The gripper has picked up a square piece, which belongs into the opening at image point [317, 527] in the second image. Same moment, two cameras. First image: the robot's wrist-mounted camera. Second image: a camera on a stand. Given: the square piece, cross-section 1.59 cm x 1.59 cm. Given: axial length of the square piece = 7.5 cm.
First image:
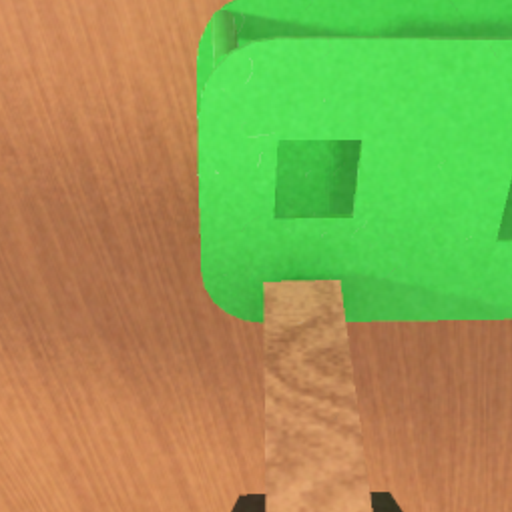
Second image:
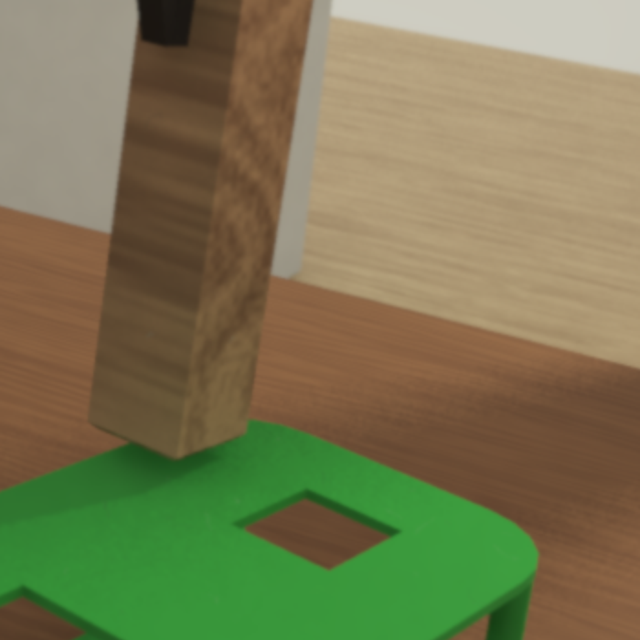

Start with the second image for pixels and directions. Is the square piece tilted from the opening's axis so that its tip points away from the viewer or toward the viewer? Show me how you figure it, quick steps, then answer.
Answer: If it were straight, the square piece would be seen about 66° from end-on
It's seen about 69° from end-on
Its tail end leans 69 - 66 = 3° away from the viewer, so its tip points toward the viewer
So: toward
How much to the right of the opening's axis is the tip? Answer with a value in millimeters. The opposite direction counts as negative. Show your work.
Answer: Tip at (166, 433), opening at (317, 527)
Gap along the axis ≈ 2.8 mm
Pushed straight in, it lands at (165, 451)
Its miss has a component of 159.2 px to the left
Scale that way ≈ 7.36 px/mm
Offset = 159.2 / 7.36 = 21.6 mm
So: -21.6
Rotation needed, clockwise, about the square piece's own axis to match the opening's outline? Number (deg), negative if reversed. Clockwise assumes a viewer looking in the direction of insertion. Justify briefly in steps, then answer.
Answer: Across its tip, its midline runs from (128, 417) to (206, 449)
Matched to the opening, that would run from (130, 417) to (204, 450)
So it's rolled about 4° anticlockwise
So: +4
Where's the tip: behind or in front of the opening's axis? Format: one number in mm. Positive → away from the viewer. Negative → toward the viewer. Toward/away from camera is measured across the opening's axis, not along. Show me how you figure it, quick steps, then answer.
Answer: The second image: tip at (166, 433), opening at (317, 527)
The first image: tip at (301, 310), opening at (317, 180)
Let g be the gap along the axis, d the offset away from the second image's camera, and s the offset to the right in the second image
s ≈ -21.6 mm
In the second image it looks 10.3 mm out along the axis: 0.89 g + 0.45 d + 0.03 s = 10.3
In the first image it looks -10.6 mm across the axis (right is positive): -0.95 d - 0.32 s = -10.6
Solving: g = 3.0 mm, d = 18.4 mm
So: +18.4
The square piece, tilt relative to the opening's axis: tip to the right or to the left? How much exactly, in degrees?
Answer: 2° left
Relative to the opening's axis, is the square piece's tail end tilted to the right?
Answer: yes
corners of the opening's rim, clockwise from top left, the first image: (277, 140), (363, 140), (353, 218), (274, 218)
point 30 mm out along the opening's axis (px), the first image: (338, 259)
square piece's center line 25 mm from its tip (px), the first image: (306, 382)
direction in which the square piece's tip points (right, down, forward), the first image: [0.01, -0.67, 0.75]
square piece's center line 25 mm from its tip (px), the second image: (190, 263)
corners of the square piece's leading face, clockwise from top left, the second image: (95, 428), (159, 407), (236, 438), (174, 461)
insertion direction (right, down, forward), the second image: [-0.11, 0.94, 0.34]
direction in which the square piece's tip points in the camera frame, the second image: [-0.16, 0.95, 0.28]
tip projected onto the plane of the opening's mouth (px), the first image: (299, 303)
